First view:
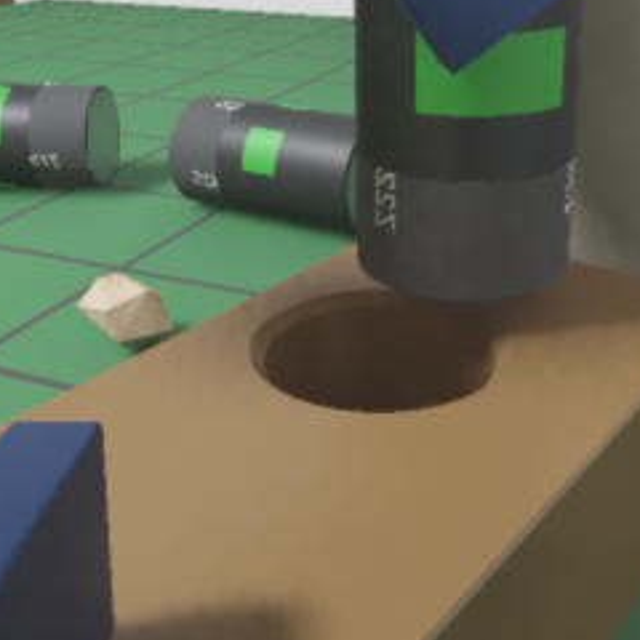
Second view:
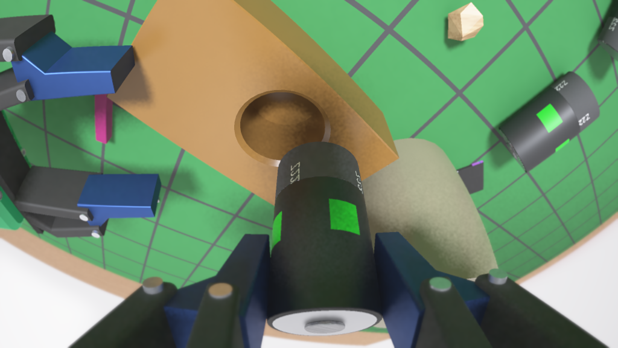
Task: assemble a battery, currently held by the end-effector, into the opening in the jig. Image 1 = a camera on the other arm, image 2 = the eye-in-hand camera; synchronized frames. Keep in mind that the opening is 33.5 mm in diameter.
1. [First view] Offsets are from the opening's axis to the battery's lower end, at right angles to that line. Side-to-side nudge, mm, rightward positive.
-12.2 mm
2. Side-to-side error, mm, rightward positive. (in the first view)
12.2 mm
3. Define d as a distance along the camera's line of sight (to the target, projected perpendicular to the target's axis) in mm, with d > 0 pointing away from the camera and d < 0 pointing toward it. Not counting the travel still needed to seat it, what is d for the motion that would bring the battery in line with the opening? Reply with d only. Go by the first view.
-17.4
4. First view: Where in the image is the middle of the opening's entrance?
[379, 343]
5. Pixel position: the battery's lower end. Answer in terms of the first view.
[461, 257]
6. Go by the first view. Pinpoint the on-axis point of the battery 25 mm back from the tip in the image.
[465, 102]
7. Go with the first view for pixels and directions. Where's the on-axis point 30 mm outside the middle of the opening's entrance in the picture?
[378, 142]
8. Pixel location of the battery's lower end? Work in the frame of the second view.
[318, 172]
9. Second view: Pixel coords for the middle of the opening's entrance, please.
[282, 132]
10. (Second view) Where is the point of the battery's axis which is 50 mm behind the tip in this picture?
[323, 290]
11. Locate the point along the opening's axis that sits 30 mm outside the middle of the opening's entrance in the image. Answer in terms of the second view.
[276, 191]
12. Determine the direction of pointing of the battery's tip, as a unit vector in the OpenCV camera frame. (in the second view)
[-0.01, -0.71, 0.70]
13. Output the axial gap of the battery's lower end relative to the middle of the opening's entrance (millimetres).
6.2 mm
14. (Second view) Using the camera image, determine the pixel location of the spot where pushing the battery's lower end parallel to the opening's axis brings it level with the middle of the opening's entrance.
[317, 162]
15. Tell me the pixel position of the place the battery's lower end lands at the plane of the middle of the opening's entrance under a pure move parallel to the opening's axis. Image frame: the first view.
[461, 293]
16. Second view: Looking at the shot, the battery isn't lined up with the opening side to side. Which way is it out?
Right
